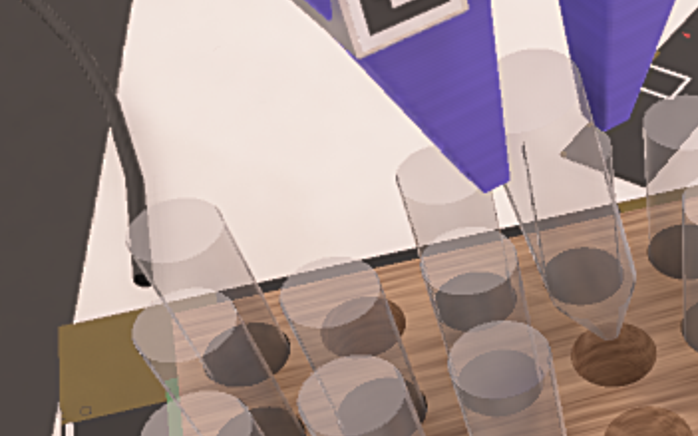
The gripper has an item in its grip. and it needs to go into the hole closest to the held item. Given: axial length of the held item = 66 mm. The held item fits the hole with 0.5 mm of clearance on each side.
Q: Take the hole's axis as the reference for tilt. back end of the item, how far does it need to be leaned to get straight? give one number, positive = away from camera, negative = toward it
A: +6.0°
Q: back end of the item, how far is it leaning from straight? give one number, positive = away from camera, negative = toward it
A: -6.0°
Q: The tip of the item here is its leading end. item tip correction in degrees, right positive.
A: -8.7
